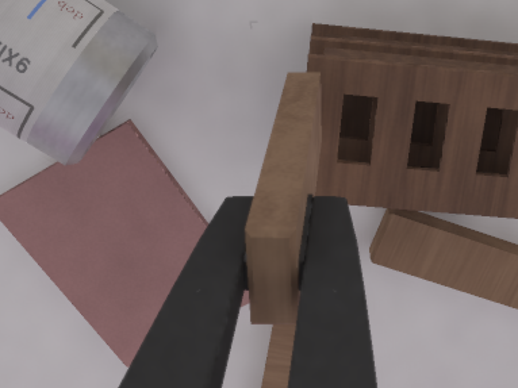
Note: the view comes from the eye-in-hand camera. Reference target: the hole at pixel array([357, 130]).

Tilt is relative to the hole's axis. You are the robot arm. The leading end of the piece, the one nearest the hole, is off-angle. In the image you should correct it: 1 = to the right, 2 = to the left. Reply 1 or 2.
2
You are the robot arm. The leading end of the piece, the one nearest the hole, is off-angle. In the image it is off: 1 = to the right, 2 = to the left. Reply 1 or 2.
1
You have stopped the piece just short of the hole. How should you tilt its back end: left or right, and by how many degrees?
Right, 2°
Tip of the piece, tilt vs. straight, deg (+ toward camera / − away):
2°
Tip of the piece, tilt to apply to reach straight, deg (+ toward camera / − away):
-2°
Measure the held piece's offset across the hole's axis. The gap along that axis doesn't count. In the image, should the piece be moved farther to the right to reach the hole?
Yes
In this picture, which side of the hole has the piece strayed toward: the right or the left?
It has strayed toward the left.
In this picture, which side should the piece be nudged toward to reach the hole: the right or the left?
It should be nudged toward the right.
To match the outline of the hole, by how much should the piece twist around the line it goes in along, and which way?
Clockwise, 6°.
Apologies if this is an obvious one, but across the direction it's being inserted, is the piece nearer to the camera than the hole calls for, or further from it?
nearer
